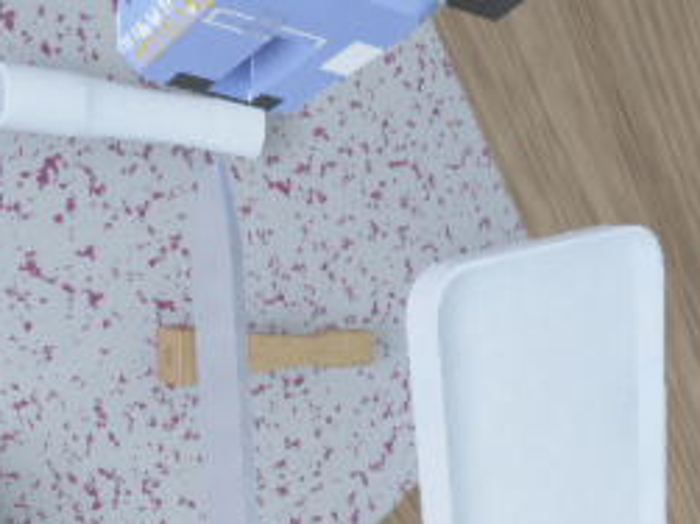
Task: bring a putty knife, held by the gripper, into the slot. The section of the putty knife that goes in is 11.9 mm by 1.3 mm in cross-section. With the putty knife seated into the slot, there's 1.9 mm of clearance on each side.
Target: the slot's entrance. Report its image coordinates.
(261, 70)
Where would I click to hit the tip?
(210, 168)
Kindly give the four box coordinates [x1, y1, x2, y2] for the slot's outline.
[206, 35, 321, 101]
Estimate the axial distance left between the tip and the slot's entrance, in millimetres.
9.9 mm
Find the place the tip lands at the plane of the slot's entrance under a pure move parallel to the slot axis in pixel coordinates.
(214, 69)
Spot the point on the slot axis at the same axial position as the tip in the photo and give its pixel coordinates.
(258, 169)
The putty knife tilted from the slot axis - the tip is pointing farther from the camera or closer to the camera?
Closer
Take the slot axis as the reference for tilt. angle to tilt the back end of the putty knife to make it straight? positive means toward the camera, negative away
+3.6°
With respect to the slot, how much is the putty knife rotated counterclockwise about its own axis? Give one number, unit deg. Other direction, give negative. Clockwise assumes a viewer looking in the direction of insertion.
5.4
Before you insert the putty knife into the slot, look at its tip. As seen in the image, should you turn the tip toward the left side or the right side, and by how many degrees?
The right side, 5.4 degrees
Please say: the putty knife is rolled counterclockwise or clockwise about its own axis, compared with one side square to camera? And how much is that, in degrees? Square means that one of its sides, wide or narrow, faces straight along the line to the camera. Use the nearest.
Clockwise, 20.0°
